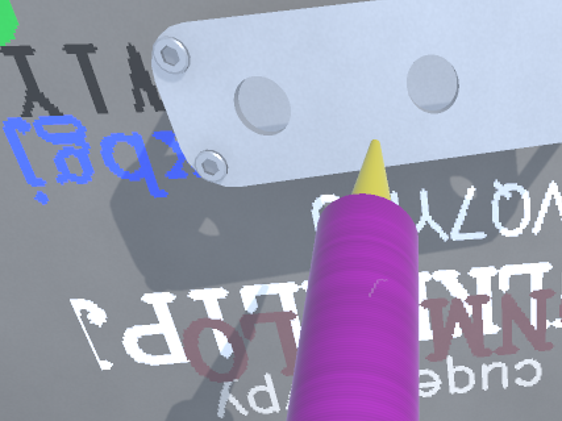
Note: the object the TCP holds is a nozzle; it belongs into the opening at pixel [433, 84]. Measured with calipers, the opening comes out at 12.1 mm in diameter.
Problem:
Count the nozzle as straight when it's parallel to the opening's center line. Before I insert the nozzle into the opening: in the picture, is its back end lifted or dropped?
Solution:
Dropped

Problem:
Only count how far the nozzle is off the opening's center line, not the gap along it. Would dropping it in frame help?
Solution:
No

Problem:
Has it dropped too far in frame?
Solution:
Yes

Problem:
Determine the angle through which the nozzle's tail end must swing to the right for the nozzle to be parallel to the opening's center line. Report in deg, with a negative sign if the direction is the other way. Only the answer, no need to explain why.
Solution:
+4

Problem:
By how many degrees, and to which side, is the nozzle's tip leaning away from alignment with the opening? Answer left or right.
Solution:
4 degrees, right
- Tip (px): [375, 144]
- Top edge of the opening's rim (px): [430, 54]
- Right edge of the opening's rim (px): [459, 84]
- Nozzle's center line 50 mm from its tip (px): [364, 293]

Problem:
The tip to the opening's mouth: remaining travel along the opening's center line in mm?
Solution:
Unclear when looking along the axis: about 3 to 20 mm. A look from the side would help.
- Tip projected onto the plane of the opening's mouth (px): [376, 135]
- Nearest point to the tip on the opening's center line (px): [435, 90]
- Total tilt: 19 degrees
